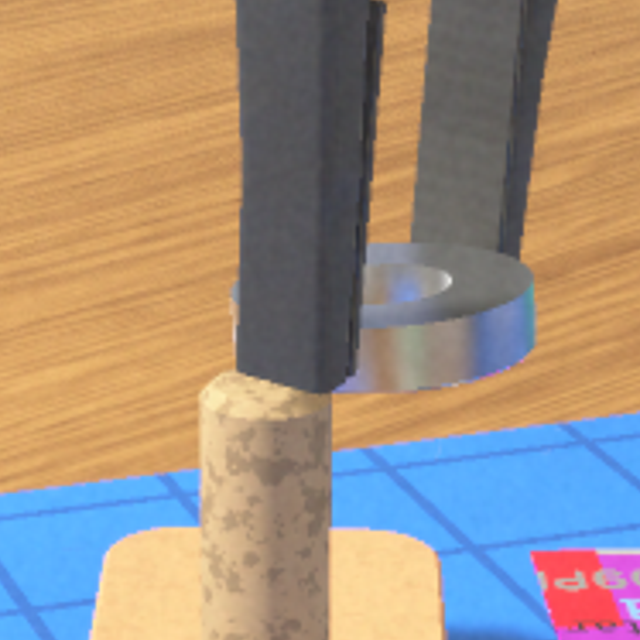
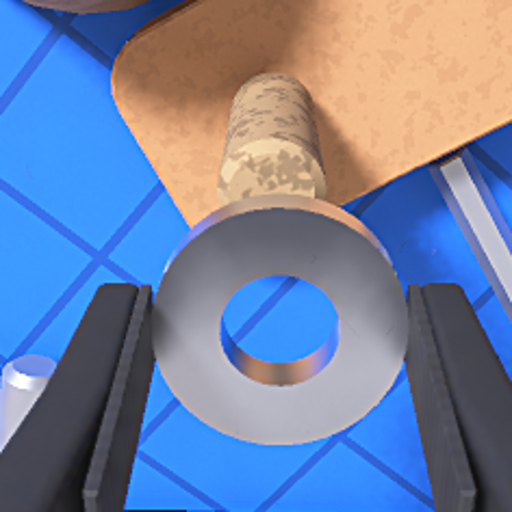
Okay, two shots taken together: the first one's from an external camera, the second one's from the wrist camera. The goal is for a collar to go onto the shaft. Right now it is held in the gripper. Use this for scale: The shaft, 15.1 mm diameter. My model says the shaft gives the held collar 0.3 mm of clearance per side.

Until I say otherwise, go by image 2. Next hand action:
Tilt the collar's back end 4° to the far side, pivoting on its leading end. Move the collar 1.2 mm left and 14.5 mm to the near side. Then push it straight on.
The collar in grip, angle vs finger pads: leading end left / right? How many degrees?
0°
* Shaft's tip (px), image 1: [266, 383]
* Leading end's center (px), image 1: [384, 347]
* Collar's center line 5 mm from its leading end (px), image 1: [382, 304]
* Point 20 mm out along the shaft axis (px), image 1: [266, 214]
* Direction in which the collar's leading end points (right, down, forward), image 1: [0.08, 0.95, 0.30]
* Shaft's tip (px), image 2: [271, 195]
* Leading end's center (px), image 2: [279, 311]
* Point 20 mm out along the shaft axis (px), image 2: [270, 250]
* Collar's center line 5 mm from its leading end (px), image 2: [279, 324]
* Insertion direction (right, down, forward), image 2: [0.00, -0.41, 0.91]
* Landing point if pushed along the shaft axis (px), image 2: [279, 291]
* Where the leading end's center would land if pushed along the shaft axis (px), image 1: [384, 402]
